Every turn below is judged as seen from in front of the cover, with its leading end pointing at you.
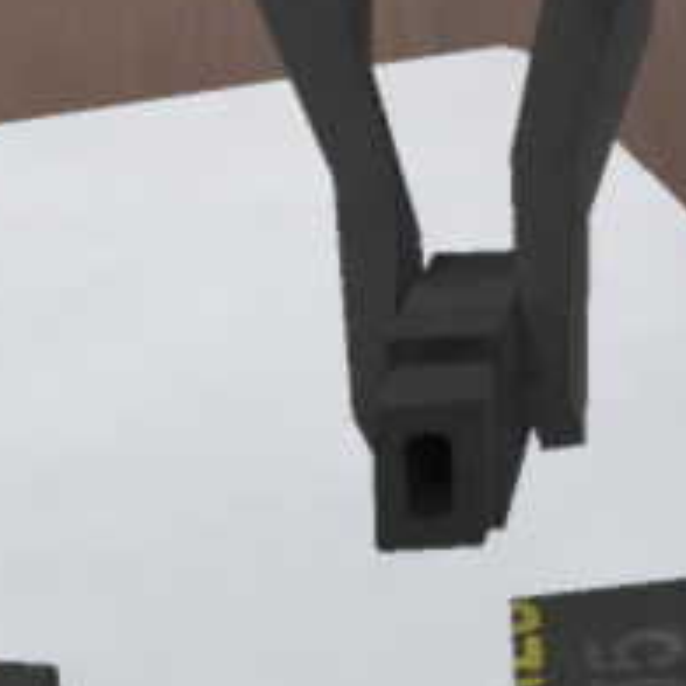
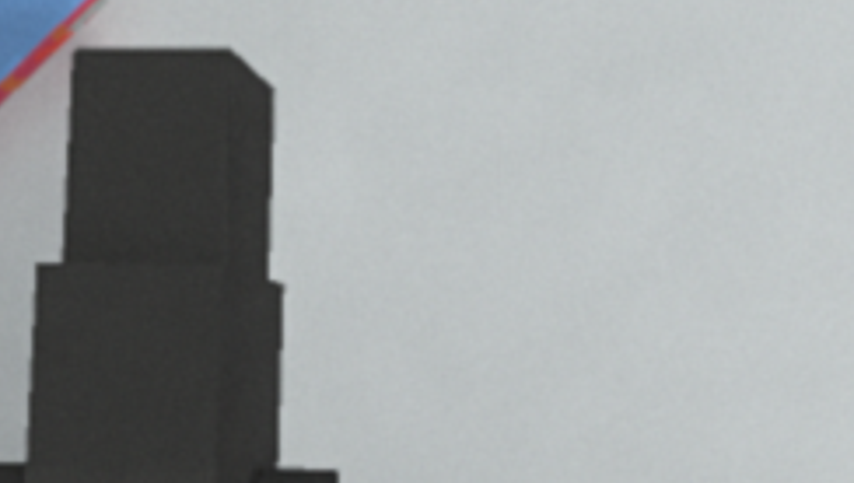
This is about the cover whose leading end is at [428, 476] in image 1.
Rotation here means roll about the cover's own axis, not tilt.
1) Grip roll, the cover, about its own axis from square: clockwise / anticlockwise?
clockwise
